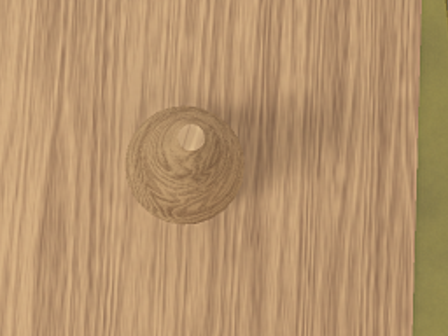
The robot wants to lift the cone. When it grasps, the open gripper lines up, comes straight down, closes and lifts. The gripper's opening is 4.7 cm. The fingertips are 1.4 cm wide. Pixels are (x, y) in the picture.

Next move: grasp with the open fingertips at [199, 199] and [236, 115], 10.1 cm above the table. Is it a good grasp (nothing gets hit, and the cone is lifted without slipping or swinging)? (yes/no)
no
